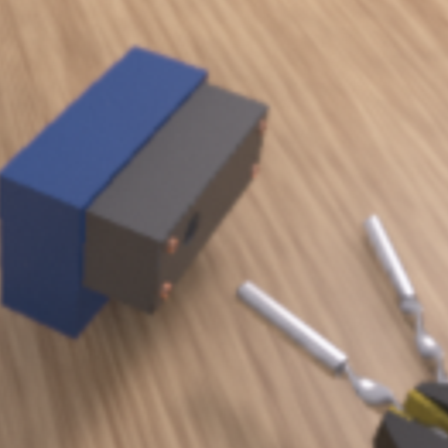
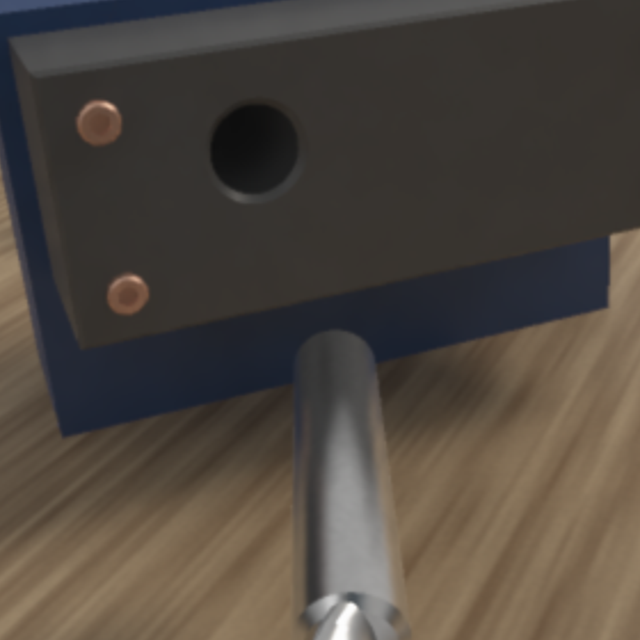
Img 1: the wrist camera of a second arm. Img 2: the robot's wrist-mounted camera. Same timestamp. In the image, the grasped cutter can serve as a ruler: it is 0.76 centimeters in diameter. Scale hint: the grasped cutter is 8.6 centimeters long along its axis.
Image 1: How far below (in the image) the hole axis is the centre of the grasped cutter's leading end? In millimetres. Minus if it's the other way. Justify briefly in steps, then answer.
Leading end at (241, 291), hole at (192, 228)
Gap along the axis ≈ 17.7 mm
Pushed straight in, it lands at (187, 268)
Its miss has a component of 38.9 px toward the bottom of the picture
Scale that way ≈ 3.45 px/mm
Offset = 38.9 / 3.45 = 11.3 mm
So: +11.3

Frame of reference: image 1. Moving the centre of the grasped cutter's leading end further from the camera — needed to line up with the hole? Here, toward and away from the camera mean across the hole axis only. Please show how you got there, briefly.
Image 1: leading end at (241, 291), hole at (192, 228)
Image 2: leading end at (334, 363), hole at (257, 151)
Let g be the gap along the axis, d the offset away from image 1's camera, and s the offset downward in image 1
s ≈ 11.3 mm
In image 1 it looks 20.1 mm out along the axis: 0.96 g + 0.26 d - 0.01 s = 20.1
In image 2 it looks 17.9 mm out along the axis: 0.36 g + 0.93 d + 0.04 s = 17.9
Solving: g = 17.8 mm, d = 11.9 mm
So: no

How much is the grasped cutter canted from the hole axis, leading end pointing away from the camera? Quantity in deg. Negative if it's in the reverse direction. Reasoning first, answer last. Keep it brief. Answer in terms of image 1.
If it were straight, the grasped cutter would be seen about 79° from end-on
It's seen about 66° from end-on
Its tail end leans 79 - 66 = 13° nearer to the camera, so its leading end points further from the camera
So: +13

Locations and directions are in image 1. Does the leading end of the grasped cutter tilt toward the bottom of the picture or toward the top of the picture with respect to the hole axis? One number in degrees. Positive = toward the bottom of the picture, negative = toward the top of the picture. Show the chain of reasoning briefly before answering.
Leading end at (241, 291)
50 mm back along its center line: (372, 393)
If it were straight, that would be at (399, 358)
The difference has a component of 41.9 px toward the bottom of the picture
At about 3.61 px/mm, that's 41.9 / 3.61 = 11.6 mm
Its tail end leans asin(11.6 / 50) = 13° that way, so its leading end points toward the top of the picture
So: -13
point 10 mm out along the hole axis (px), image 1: (223, 241)
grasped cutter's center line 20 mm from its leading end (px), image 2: (341, 481)
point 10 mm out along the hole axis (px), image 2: (287, 176)
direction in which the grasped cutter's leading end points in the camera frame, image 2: [-0.01, -0.40, 0.92]
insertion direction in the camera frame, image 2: [-0.33, -0.34, 0.88]
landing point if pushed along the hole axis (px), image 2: (277, 298)
